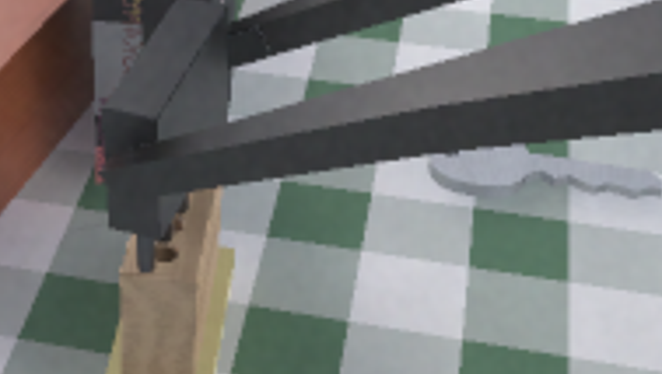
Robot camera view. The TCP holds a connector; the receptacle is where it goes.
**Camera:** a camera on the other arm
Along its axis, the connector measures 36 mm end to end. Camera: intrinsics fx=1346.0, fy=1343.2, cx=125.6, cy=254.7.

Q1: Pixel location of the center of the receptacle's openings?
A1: (174, 209)
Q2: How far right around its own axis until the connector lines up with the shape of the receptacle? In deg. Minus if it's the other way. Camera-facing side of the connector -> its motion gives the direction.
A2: 12.0
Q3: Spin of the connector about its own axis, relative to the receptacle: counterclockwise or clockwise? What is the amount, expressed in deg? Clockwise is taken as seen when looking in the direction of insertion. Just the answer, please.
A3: 12.0° clockwise
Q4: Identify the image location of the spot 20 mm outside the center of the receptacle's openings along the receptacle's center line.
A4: (176, 116)
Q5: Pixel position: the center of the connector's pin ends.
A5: (171, 222)
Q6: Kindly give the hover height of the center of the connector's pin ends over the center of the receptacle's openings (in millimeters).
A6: 1
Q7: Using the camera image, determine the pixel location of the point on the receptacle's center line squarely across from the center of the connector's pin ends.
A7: (174, 205)
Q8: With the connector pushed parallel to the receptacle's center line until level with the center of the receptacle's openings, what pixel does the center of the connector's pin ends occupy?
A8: (171, 226)
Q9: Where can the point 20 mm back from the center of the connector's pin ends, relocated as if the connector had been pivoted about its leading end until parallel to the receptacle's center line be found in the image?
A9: (173, 129)
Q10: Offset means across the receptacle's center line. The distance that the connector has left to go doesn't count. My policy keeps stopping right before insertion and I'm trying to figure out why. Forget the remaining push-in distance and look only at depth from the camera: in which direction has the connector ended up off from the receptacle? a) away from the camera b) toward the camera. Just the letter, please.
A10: b
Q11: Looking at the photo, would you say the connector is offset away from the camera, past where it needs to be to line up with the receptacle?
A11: No
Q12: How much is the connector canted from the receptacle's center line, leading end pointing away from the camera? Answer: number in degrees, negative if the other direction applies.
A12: 2.2
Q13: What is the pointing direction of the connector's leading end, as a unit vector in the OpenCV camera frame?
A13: [0.04, 0.73, 0.68]
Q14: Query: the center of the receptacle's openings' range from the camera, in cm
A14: 24.0 cm
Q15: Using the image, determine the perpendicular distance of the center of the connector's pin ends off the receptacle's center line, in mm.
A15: 5
